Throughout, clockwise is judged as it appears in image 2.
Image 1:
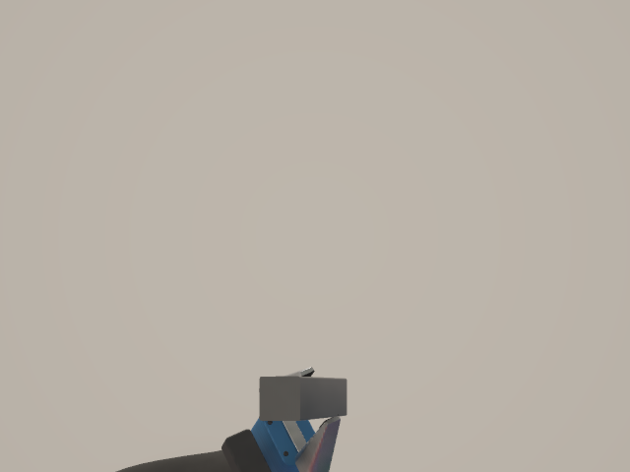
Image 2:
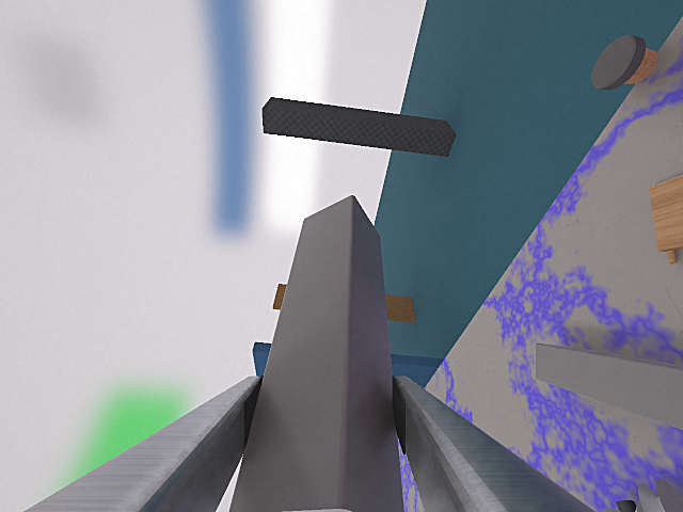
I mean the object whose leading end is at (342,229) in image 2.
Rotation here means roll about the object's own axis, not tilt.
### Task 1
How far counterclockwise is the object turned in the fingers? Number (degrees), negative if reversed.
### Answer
+31
